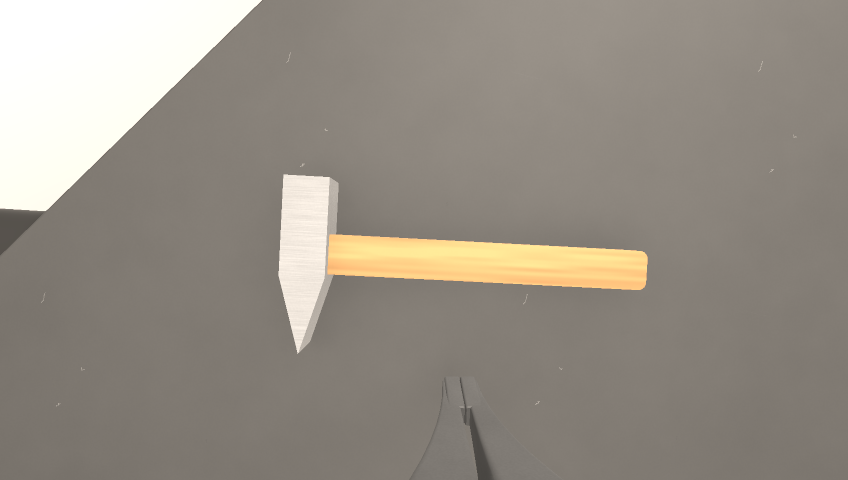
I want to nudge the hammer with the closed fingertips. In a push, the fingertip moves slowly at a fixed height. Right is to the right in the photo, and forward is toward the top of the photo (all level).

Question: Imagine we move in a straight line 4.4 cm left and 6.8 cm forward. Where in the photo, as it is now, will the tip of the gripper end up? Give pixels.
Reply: [365, 241]

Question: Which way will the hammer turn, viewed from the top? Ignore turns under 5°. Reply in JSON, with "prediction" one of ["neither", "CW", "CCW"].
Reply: {"prediction": "CCW"}

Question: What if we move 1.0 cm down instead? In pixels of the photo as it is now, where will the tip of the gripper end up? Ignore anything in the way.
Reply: [456, 377]
